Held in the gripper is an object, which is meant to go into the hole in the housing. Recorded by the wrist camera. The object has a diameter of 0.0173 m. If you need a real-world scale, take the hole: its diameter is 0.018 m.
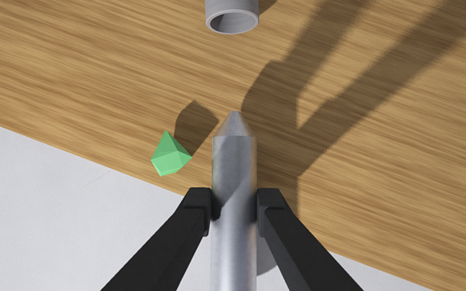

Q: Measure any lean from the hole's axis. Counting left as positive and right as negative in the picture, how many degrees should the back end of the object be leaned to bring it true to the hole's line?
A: -3.4°
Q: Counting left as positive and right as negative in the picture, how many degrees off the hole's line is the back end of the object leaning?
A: 3.4°
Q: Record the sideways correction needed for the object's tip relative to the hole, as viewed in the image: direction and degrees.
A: Left, 3.4°
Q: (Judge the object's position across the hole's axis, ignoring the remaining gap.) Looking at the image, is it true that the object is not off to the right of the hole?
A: Yes
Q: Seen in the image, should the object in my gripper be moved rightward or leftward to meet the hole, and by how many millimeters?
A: Rightward, 1 mm
